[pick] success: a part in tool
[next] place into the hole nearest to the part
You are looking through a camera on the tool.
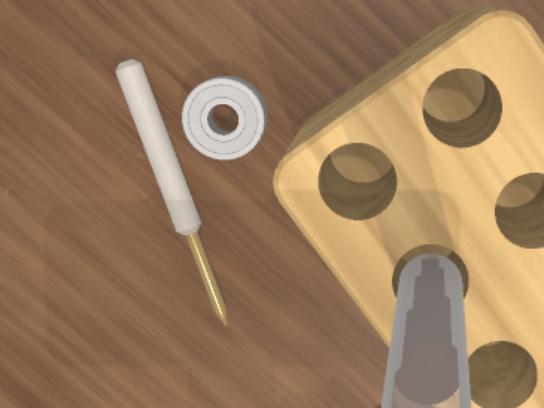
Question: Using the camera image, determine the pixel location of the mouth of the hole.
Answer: [430, 281]
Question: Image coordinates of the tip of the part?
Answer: [430, 282]
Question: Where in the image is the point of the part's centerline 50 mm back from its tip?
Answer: [428, 347]
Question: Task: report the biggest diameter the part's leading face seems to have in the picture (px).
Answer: 57 px
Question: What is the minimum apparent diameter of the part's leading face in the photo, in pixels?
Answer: 54 px
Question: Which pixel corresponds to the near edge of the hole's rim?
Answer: [425, 244]
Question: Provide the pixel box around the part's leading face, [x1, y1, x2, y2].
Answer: [402, 255, 459, 310]
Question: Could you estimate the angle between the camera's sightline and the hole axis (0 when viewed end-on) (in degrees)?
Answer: 16.5°
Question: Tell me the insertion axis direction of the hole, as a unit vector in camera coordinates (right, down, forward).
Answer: [-0.02, -0.22, 0.97]
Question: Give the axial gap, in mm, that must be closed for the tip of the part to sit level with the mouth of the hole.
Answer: 1.5 mm
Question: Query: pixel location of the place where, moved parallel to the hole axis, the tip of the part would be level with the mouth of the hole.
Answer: [430, 281]
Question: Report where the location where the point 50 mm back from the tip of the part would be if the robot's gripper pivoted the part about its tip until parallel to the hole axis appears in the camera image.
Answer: [439, 347]
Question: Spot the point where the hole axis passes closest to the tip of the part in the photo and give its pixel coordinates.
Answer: [430, 282]
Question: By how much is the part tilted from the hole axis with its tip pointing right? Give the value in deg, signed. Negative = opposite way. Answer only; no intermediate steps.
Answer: 2.6
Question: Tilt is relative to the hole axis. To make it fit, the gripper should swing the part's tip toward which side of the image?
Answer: Left
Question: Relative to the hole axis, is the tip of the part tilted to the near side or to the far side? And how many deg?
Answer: Far side, 0.5°
